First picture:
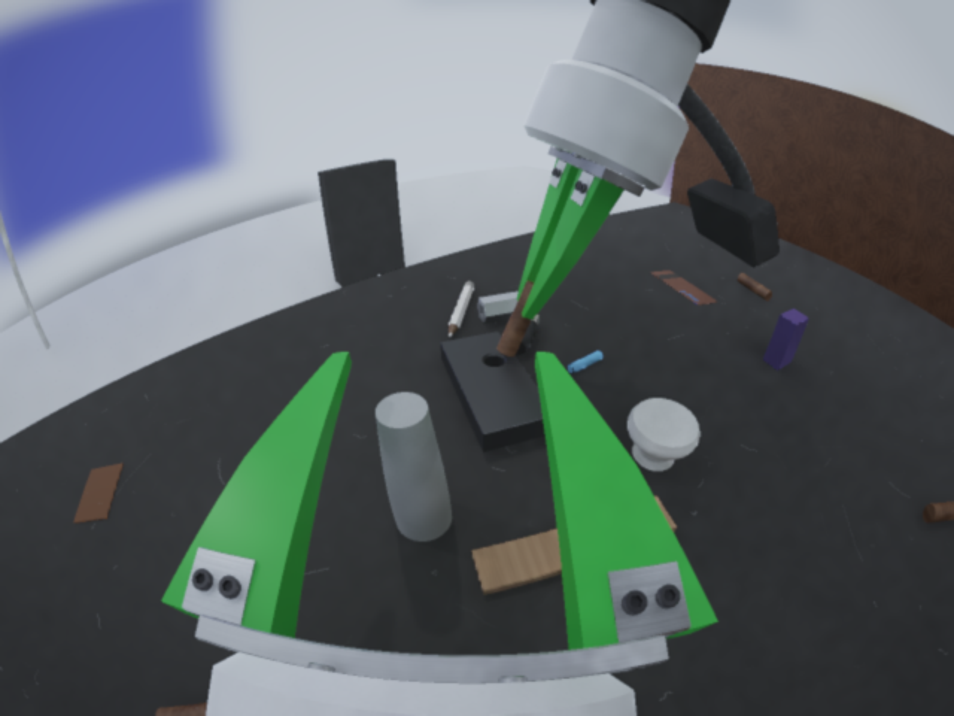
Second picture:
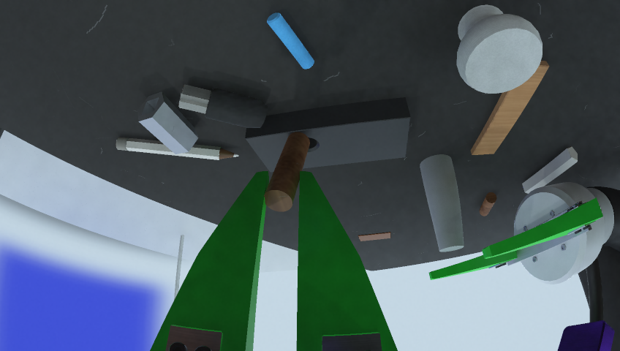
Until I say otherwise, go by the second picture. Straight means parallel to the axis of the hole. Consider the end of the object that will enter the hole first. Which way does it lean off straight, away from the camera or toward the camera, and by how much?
Away from the camera, 24°
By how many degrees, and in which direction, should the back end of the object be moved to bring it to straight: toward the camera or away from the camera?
24°, away from the camera
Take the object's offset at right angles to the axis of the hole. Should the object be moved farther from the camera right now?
Yes
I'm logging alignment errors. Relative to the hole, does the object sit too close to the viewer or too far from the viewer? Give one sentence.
It sits too close to the viewer.
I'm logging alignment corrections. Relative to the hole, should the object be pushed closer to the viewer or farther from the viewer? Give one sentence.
It should be pushed farther from the viewer.
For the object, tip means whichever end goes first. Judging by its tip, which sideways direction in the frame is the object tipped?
Right
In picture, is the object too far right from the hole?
No
